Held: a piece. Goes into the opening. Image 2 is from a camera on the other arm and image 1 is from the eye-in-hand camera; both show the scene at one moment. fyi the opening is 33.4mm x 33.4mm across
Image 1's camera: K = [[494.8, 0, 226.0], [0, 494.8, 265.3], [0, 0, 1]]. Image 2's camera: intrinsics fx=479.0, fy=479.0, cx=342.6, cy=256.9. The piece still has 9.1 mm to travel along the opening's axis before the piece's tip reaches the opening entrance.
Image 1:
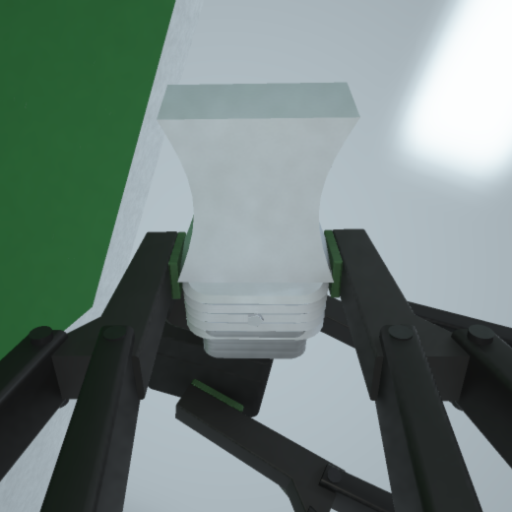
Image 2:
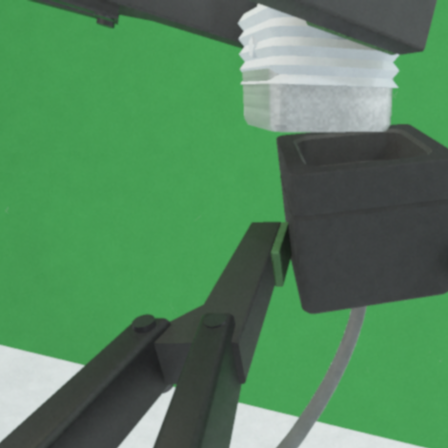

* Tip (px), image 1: [254, 321]
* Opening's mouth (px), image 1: [222, 294]
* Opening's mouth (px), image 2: [358, 145]
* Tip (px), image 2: [314, 127]
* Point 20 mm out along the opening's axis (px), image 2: [356, 71]
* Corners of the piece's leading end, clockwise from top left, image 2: [244, 123], [342, 123], [392, 131], [276, 132]
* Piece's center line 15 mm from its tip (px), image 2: [314, 62]
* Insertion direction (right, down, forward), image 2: [0.05, 0.89, 0.46]
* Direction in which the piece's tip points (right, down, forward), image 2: [-0.03, 0.95, 0.32]
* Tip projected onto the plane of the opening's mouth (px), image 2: [317, 162]
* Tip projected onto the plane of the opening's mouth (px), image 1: [251, 337]
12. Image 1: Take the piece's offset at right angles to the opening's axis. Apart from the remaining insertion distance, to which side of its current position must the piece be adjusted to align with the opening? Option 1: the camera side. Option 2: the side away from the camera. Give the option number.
2
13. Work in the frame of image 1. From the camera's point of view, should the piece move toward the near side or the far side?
Toward the far side.
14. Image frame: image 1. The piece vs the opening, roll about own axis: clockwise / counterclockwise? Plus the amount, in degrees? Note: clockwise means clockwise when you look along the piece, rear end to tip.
13.0° counterclockwise
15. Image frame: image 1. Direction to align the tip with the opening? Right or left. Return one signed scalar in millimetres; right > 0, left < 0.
-12
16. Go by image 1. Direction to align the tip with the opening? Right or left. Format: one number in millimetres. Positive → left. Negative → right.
12
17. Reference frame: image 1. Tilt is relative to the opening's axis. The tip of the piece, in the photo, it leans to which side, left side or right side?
right
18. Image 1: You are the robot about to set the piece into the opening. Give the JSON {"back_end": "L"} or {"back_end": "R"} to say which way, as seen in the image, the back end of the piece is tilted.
{"back_end": "L"}
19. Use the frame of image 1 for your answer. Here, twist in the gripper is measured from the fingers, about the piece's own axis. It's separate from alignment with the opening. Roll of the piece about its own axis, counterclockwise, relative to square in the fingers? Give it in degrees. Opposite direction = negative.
0.0
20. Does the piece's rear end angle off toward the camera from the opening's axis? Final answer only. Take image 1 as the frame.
No
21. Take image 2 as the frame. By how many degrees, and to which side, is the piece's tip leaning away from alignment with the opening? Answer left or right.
4.5 degrees, left
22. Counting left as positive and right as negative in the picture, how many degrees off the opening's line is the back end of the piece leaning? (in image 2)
-4.5°
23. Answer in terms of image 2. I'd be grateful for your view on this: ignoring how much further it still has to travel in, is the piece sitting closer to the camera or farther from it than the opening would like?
closer
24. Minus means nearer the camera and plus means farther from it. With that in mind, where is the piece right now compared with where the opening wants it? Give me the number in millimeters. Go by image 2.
-16 mm
